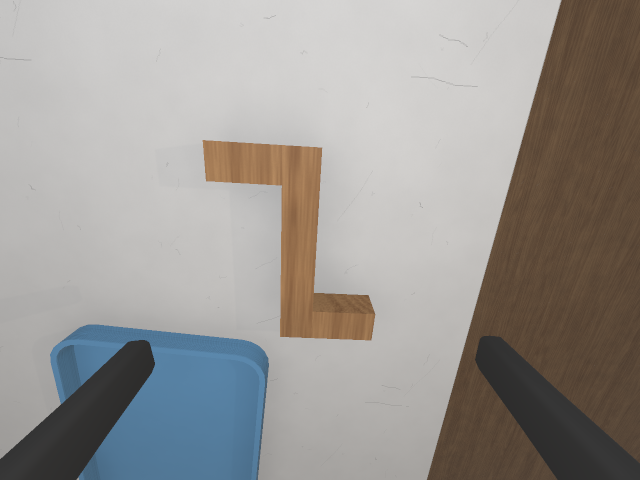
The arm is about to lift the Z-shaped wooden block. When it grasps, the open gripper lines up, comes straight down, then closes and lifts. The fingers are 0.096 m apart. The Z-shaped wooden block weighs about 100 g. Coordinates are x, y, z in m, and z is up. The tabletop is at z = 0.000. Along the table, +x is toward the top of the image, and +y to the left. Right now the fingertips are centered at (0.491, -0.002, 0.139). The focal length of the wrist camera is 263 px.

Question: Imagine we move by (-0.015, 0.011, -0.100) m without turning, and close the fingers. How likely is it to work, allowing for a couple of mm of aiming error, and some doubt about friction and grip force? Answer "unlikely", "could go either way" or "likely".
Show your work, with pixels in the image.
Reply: Open fingertips: (227, 261) and (370, 259)
Their height above the table: 0.038 m
Way in: clear.
Between the pads: nothing. They close 0.010 m short of it.
Answer: unlikely

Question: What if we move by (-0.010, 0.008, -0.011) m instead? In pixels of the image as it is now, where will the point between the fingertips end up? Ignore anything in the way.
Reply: (292, 351)

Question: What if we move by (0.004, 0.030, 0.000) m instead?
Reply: (212, 340)

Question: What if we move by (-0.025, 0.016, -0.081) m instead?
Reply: (289, 288)

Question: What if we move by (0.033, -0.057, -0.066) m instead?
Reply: (432, 200)
